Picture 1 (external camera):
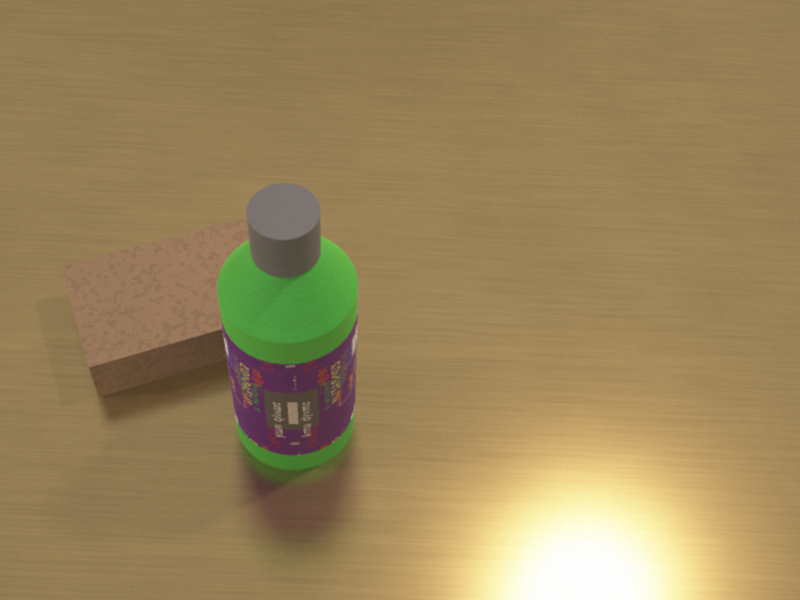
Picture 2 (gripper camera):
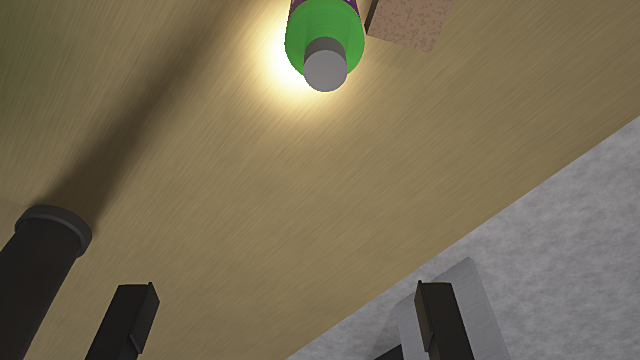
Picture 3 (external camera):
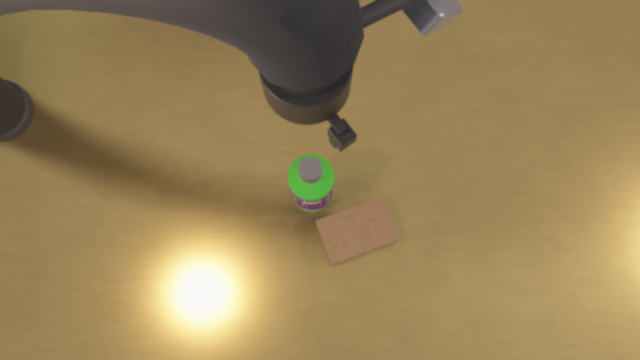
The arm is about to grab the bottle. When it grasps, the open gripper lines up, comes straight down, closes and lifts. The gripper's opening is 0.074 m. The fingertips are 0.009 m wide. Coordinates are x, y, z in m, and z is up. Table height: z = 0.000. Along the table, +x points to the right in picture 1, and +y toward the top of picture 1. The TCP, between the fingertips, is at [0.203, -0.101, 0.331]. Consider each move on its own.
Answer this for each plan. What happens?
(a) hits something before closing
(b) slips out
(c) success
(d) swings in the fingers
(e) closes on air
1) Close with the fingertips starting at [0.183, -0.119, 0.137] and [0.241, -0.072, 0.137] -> b
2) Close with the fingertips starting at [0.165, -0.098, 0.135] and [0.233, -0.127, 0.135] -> e
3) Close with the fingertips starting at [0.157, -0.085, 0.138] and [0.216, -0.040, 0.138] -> e
